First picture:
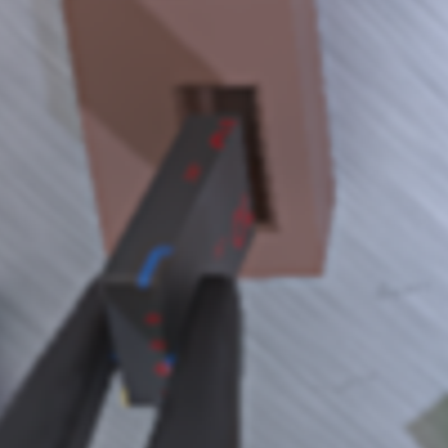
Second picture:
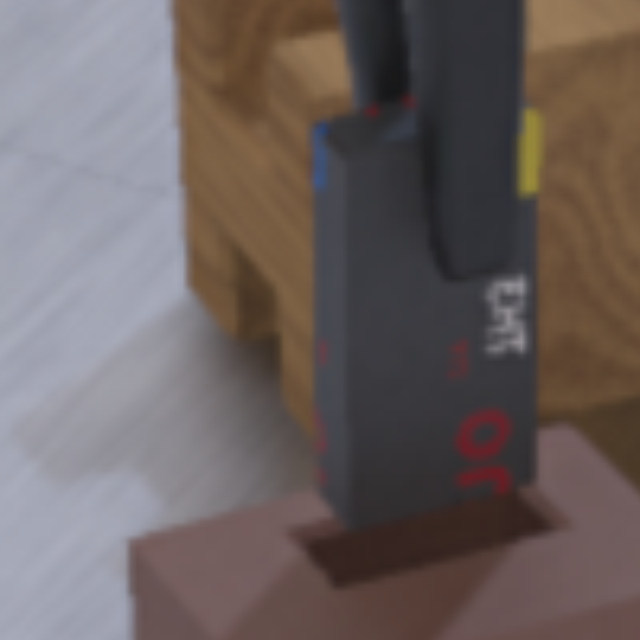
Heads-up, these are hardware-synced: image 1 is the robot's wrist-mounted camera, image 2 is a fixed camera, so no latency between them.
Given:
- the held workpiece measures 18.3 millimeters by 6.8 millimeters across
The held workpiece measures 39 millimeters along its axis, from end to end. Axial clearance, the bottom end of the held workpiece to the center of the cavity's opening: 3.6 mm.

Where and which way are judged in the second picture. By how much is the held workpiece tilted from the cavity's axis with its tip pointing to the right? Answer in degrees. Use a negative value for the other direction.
-2
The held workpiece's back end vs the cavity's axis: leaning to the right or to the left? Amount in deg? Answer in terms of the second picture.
2° right
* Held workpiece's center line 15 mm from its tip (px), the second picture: (426, 348)
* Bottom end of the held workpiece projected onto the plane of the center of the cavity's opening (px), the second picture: (428, 528)
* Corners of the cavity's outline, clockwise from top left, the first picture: (180, 91), (253, 89), (271, 227), (201, 228)
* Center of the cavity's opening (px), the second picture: (428, 528)
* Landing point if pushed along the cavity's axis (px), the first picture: (226, 160)
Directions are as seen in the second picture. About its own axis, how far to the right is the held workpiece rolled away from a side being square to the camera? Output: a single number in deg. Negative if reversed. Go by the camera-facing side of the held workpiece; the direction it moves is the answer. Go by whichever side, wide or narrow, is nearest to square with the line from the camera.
+25
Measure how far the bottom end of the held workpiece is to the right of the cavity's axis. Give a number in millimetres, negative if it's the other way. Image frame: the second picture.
0.0
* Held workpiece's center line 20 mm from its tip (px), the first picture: (183, 255)
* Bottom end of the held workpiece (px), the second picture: (426, 492)
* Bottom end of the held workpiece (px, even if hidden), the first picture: (222, 174)
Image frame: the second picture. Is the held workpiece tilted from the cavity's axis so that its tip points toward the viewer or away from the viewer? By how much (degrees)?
5° away
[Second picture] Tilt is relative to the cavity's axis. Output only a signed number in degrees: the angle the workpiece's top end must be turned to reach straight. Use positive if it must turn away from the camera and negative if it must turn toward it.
5
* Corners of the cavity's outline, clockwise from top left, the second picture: (297, 532), (513, 476), (560, 524), (342, 581)
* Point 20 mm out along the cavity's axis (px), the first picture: (202, 240)
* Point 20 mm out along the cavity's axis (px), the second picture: (419, 328)
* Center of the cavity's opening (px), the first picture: (226, 160)
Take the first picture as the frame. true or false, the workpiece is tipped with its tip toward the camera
true
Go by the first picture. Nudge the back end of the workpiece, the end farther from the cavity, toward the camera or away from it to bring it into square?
Toward the camera
